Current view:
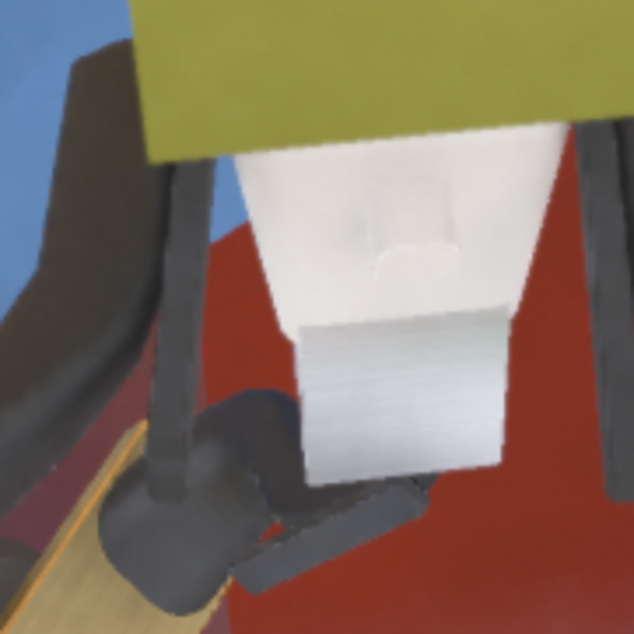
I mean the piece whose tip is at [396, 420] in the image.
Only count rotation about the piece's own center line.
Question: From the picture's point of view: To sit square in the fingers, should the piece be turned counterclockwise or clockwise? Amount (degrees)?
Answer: 7 degrees clockwise
